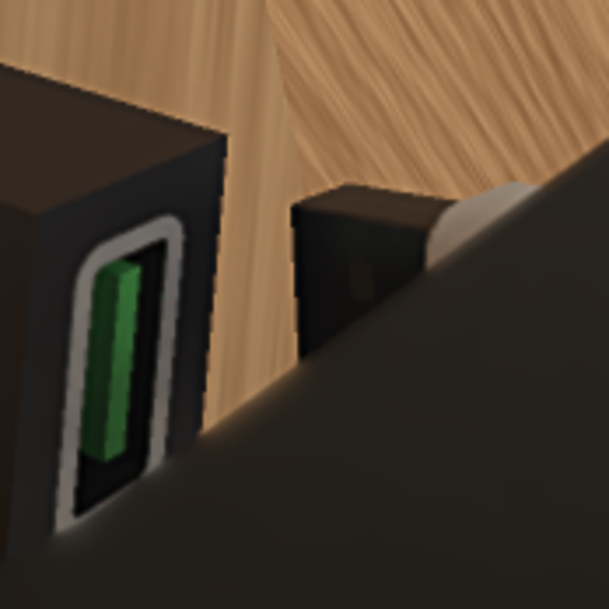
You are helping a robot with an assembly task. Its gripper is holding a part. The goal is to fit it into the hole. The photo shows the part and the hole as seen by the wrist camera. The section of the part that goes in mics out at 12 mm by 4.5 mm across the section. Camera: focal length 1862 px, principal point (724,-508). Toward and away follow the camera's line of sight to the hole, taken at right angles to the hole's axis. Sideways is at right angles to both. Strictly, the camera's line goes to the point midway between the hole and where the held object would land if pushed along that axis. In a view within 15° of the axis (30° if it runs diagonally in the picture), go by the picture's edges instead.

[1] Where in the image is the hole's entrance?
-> (120,375)
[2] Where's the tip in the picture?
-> (324,302)
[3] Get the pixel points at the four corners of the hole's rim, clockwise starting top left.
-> (92,268), (168,233), (147,476), (70,524)
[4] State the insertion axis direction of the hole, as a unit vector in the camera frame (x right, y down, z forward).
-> [-0.89, -0.09, 0.44]
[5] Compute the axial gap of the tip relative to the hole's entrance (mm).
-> 3.3 mm
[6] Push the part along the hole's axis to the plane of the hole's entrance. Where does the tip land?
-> (277,285)
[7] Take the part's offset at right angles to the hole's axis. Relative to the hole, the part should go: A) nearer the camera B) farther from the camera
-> A
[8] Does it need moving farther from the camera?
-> No.
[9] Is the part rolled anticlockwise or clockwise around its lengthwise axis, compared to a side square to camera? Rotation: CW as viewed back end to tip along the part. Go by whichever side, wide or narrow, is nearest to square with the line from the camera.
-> Anticlockwise
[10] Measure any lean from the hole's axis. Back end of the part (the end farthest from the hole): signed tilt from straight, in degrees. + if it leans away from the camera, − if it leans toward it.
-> -14.0°
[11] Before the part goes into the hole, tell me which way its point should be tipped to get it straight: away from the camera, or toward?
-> Toward
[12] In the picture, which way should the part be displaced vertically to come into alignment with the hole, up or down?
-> Down
